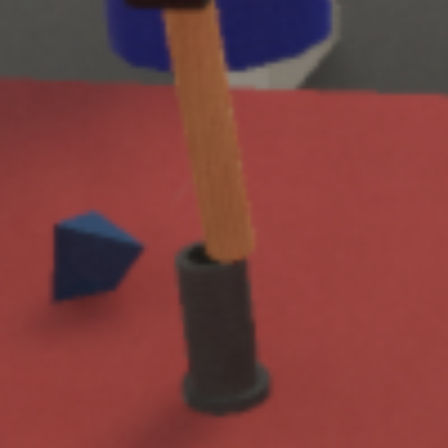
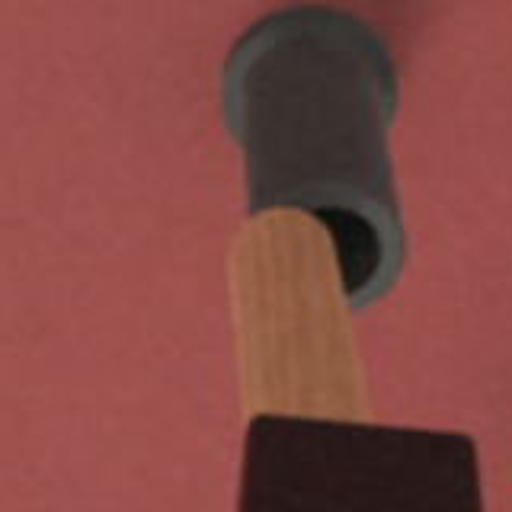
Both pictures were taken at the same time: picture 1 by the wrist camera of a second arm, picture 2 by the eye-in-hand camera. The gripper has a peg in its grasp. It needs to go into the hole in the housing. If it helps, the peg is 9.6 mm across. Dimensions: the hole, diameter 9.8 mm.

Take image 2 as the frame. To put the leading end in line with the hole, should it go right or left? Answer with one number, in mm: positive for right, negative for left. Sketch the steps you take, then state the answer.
Leading end at [280, 254], hole at [328, 253]
Gap along the axis ≈ 0.8 mm
Pushed straight in, it lands at [280, 249]
Its miss has a component of 47.3 px left
Scale that way ≈ 11.01 px/mm
Offset = 47.3 / 11.01 = 4.3 mm
Final answer: 4.3
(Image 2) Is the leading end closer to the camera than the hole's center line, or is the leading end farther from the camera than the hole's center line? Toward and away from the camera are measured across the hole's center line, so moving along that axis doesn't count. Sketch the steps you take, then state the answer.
Image 2: leading end at [280, 254], hole at [328, 253]
Image 1: leading end at [231, 250], hole at [210, 253]
Let g be the gap along the axis, d the offset away from image 2's camera, and s the offset to the right in image 2
s ≈ -4.3 mm
In image 2 it looks -0.5 mm out along the axis: 0.54 g + 0.84 d + 0.02 s = -0.5
In image 1 it looks 0.1 mm out along the axis: 0.9 g + 0.43 d + 0.06 s = 0.1
Solving: g = 0.9 mm, d = -1.1 mm
Final answer: Closer
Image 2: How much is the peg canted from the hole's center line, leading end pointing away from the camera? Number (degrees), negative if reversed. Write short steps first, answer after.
Leading end at [280, 254]
20 mm back along its center line: [296, 350]
If it were straight, that would be at [291, 388]
The difference has a component of 34.8 px closer to the camera
At about 10.29 px/mm, that's 34.8 / 10.29 = 3.4 mm
Its rear end leans asin(3.4 / 20) = 10° that way, so its leading end points farther from the camera
Final answer: 10
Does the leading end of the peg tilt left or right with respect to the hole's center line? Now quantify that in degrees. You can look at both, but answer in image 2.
2° left
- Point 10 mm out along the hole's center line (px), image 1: [204, 207]
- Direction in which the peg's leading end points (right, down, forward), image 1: [0.09, 0.88, 0.46]
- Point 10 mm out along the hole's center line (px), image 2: [335, 316]
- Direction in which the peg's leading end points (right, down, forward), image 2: [-0.10, -0.17, 0.98]
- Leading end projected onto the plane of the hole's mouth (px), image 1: [231, 254]
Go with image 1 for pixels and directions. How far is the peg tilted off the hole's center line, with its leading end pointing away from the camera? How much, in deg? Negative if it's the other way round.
9
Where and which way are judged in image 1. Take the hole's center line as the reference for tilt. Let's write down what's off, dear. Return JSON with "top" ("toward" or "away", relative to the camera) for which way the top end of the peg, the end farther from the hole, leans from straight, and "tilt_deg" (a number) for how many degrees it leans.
{"top": "toward", "tilt_deg": 9}
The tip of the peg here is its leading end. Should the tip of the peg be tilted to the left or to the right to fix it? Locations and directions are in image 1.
The tip should be tilted to the left.
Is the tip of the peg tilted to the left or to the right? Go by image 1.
The tip is tilted to the right.
